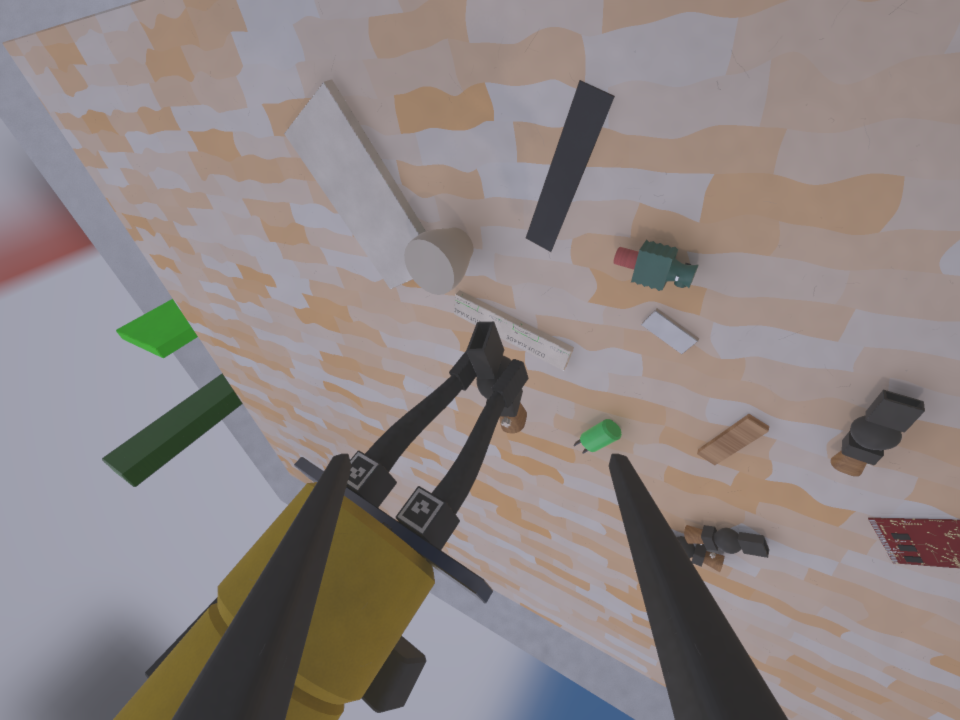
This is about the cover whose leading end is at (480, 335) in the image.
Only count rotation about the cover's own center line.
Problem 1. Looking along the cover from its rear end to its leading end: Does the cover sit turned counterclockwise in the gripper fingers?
No
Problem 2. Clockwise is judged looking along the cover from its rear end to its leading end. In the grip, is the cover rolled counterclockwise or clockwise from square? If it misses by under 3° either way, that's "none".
Clockwise
